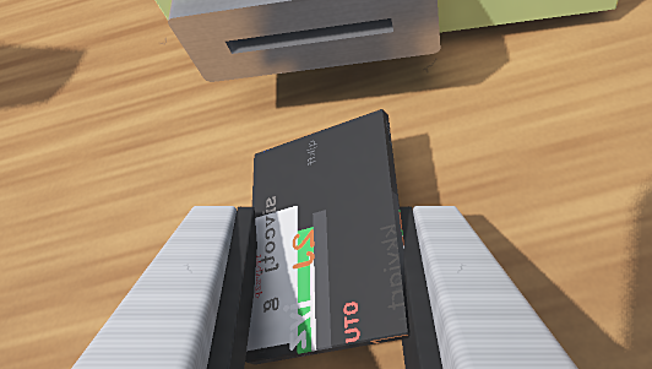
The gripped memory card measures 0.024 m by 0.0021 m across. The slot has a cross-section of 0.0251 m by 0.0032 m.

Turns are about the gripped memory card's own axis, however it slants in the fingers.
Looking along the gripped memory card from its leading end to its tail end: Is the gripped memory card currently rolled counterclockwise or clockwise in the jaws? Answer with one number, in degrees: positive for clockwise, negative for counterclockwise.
32
